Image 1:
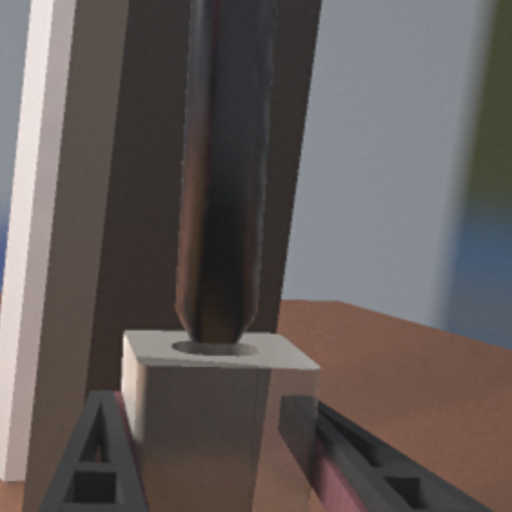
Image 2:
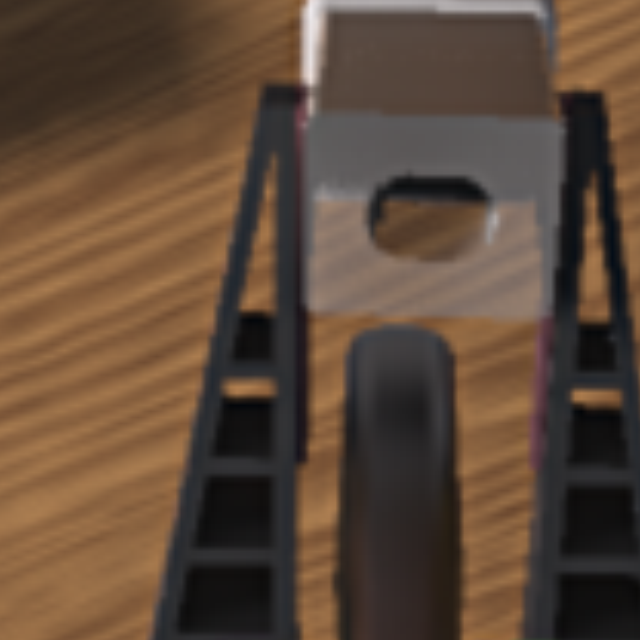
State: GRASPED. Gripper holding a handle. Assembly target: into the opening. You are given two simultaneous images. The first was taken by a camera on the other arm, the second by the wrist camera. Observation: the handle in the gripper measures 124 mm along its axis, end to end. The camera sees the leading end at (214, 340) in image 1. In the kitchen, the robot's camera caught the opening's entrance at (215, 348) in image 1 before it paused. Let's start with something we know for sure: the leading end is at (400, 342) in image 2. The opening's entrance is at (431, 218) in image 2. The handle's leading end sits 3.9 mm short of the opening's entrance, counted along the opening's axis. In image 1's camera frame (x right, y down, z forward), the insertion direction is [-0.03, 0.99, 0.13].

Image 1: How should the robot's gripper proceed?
Shift the handle 11.9 mm further from the camera. Then slide it straight in.

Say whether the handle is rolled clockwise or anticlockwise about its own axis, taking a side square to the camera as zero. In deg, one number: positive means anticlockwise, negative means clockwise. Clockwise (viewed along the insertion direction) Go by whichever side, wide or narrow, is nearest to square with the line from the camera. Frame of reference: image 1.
12.4
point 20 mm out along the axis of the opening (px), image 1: (223, 211)
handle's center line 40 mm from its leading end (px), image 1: (232, 29)
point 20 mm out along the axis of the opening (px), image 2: (434, 297)
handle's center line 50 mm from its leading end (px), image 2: (398, 591)
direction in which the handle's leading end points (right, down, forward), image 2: [0.01, -0.54, 0.84]
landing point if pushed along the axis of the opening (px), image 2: (400, 326)
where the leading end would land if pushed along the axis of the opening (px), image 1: (212, 369)
